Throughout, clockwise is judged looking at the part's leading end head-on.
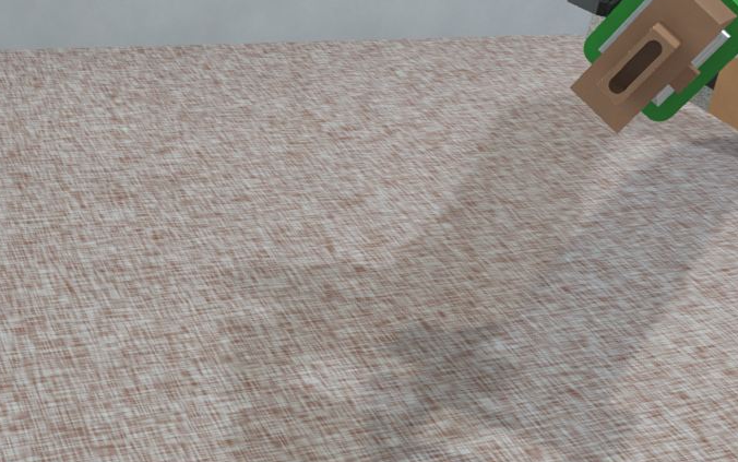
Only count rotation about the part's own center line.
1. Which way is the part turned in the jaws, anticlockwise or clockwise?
Clockwise

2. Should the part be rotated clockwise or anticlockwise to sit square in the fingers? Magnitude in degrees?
Anticlockwise, 29 degrees
